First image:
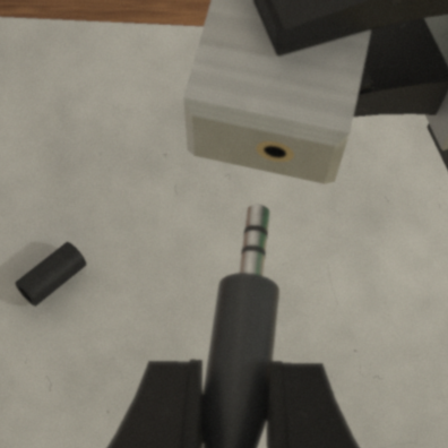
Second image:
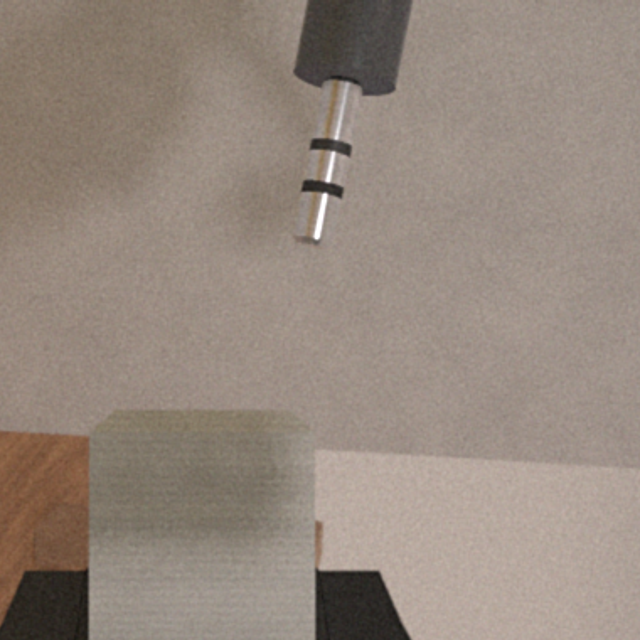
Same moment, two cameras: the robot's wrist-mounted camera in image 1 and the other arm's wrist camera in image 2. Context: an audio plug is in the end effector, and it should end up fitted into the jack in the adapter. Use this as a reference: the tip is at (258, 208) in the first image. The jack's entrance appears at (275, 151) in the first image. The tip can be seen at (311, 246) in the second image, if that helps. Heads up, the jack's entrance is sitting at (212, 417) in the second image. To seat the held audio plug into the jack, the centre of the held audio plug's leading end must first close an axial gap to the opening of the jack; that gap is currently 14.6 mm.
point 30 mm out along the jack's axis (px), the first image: (234, 320)
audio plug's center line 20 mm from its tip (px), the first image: (244, 326)
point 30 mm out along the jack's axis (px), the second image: (212, 65)
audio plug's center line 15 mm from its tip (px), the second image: (346, 68)
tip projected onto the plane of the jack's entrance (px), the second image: (311, 417)
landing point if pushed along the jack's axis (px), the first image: (278, 125)
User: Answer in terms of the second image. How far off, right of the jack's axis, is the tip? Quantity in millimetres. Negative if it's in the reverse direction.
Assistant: 8
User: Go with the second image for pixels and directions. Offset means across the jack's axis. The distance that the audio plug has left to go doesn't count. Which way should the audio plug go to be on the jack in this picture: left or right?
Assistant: left
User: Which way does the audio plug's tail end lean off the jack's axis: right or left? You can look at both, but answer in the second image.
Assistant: right
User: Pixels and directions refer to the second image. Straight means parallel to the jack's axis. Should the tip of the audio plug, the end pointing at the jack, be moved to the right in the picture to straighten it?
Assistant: Yes
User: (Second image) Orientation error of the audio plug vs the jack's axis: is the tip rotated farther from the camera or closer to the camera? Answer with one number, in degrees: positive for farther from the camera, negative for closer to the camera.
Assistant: 5
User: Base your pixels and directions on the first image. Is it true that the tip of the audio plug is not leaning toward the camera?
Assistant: Yes
